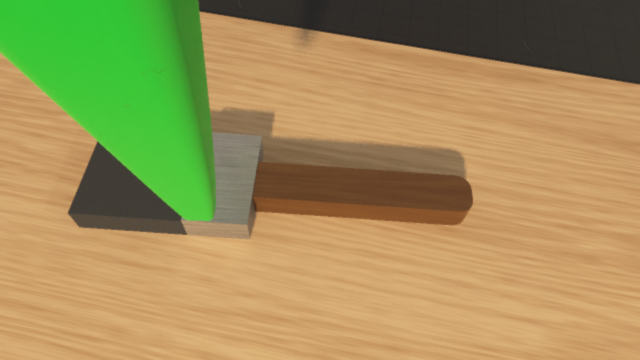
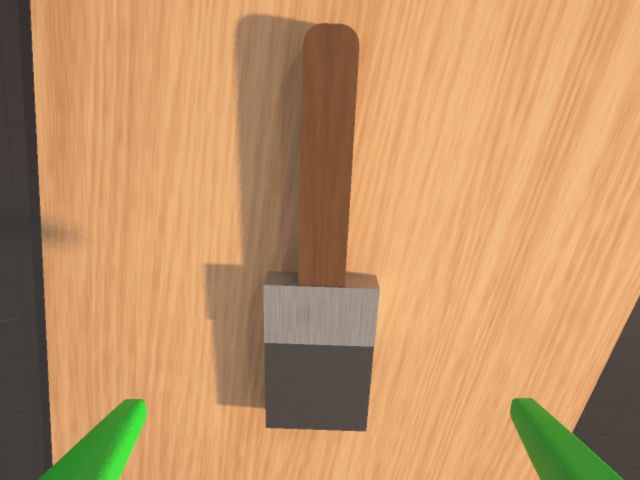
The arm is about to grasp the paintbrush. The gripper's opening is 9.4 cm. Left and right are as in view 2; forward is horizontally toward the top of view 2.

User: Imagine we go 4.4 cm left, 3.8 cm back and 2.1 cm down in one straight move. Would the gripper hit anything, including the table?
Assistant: No
